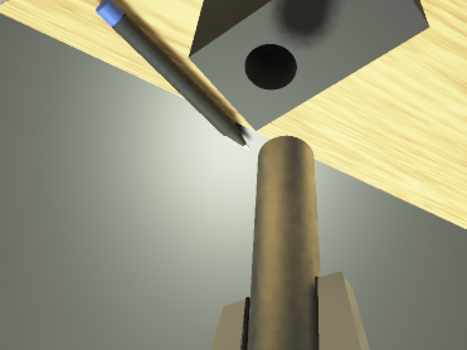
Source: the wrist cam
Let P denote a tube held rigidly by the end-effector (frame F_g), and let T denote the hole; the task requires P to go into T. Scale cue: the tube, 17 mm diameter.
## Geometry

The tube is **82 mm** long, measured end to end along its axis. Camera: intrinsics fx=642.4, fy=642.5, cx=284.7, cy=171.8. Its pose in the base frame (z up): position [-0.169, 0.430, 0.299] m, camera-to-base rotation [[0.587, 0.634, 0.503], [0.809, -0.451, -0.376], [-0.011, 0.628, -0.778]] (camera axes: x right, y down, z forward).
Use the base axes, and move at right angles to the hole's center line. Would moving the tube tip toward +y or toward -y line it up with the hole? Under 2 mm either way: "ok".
+y
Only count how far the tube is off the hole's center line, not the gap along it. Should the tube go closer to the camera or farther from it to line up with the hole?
Closer
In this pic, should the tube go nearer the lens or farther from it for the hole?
Nearer
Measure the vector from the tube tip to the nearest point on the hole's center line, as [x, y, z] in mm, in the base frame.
[-13.4, 3.0, 0.0]
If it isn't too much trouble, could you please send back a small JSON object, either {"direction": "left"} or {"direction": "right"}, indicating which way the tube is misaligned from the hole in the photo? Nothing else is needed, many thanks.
{"direction": "right"}
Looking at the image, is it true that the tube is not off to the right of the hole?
No
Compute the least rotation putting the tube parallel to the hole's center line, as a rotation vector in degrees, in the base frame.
[1, 0, 0]
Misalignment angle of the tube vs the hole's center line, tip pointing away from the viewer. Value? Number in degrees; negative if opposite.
+0.4
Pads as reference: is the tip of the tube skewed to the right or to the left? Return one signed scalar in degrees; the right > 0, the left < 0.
-0.7
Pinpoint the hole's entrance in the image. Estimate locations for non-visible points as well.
(270, 67)
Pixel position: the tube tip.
(286, 158)
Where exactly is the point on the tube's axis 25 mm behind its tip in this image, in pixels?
(286, 214)
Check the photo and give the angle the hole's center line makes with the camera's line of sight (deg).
29.7
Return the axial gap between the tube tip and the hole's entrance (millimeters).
32.8
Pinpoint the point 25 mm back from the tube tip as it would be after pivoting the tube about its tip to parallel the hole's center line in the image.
(285, 214)
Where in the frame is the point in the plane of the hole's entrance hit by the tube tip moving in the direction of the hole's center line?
(287, 99)
